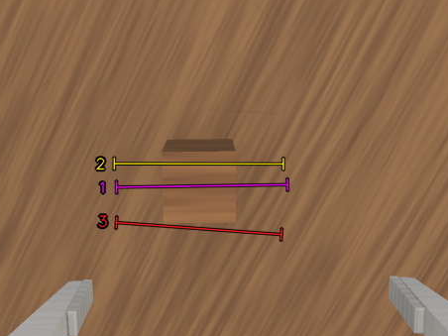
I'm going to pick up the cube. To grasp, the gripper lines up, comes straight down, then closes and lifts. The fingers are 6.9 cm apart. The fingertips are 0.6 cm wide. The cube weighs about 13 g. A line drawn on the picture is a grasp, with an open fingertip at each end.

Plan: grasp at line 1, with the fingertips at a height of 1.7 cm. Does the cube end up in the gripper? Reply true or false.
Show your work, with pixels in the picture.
Open fingertips: (116, 187) and (287, 184)
Way in: clear.
The fingers overlap it by 1.1 cm from their tips.
Width at the pads: 2.7 cm
Once gripped, the pads press on it head-on.
Weight: about 13 g
Center of mass: (199, 178), 0.2 cm horizontally from the middle of where it's gripped
The pads can hold that.
Answer: true
